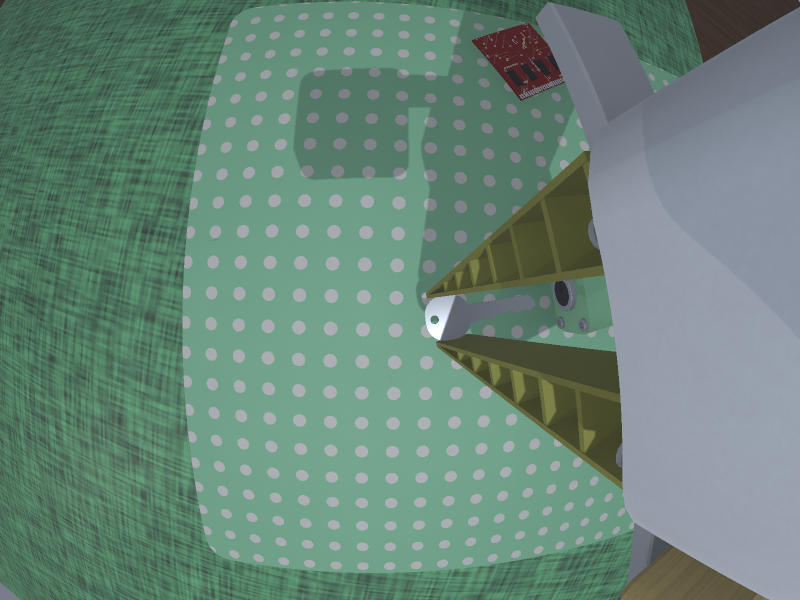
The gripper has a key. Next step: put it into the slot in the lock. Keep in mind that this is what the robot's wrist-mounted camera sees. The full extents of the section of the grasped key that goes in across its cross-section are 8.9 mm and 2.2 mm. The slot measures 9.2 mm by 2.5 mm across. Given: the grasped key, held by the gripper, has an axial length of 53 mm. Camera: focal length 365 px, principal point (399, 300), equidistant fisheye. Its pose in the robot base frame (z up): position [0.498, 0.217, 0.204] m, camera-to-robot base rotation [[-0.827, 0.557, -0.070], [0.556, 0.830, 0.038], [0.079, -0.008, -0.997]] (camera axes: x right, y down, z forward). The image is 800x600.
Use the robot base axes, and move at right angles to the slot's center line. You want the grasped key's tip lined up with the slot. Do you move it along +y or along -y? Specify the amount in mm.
-y, 0.4 mm
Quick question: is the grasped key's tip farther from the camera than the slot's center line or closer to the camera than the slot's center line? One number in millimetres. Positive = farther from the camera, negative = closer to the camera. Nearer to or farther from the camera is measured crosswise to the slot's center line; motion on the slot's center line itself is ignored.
-13.8
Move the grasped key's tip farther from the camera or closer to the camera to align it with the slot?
farther
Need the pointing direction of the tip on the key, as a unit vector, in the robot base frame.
[-0.90, 0.42, 0.13]
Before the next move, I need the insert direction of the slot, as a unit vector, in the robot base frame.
[-0.93, 0.37, 0.00]
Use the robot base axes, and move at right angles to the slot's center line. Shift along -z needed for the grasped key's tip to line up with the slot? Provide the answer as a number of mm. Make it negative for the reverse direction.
13.9
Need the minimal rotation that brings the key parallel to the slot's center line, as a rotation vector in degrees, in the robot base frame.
[-3, -7, 3]
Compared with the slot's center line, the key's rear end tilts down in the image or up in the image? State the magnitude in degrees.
up, 4°
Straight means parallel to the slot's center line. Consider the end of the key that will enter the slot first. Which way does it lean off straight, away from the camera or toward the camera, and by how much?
Toward the camera, 7°
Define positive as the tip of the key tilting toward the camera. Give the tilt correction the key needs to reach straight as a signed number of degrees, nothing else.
-7
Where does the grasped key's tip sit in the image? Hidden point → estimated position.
(534, 303)
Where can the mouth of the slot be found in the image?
(561, 292)
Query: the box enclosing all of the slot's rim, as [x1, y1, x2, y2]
[558, 284, 564, 301]
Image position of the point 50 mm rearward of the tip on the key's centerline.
(432, 319)
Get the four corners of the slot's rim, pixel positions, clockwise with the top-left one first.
(558, 284), (561, 284), (564, 301), (561, 301)
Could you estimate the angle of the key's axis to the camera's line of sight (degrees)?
72°
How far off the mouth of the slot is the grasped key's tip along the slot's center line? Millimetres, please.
24.3 mm
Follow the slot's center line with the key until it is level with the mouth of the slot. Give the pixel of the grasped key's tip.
(575, 293)
